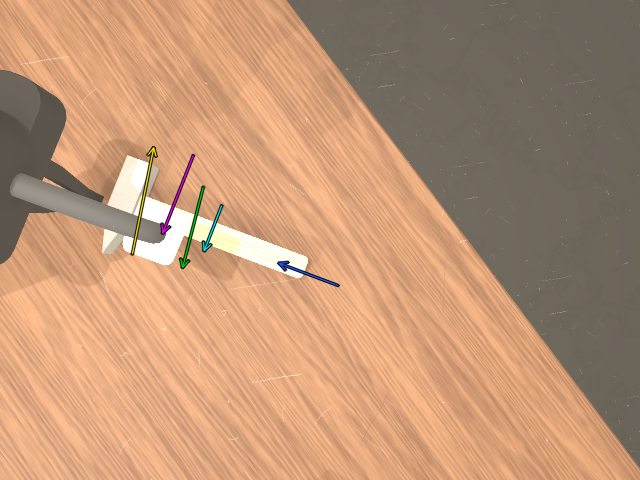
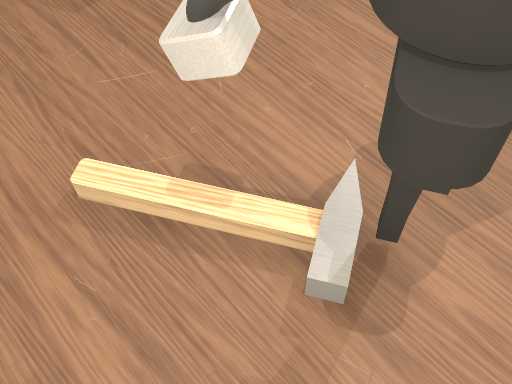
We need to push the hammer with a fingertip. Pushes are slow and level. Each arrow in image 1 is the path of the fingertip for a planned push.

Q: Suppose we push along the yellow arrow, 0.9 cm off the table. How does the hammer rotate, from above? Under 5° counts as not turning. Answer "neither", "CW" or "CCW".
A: CCW
